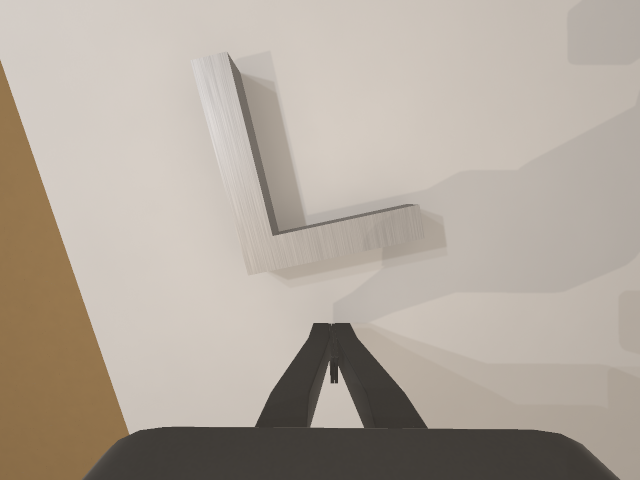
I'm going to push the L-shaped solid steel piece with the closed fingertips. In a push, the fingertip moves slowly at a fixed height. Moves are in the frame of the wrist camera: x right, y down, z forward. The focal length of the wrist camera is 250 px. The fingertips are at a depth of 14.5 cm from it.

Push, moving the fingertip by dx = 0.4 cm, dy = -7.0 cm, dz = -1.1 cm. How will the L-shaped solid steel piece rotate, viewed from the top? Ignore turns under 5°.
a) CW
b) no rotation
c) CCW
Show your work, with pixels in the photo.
The push goes from [331, 334] to [340, 211].
In the photo, it goes mostly up.
The center of mass is at [287, 199].
The push's line passes right of the center of mass.
Pushing up, right of the center of mass, turns it counterclockwise.
Answer: c

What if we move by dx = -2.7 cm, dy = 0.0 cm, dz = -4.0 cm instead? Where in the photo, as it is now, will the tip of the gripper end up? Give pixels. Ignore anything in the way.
[271, 370]
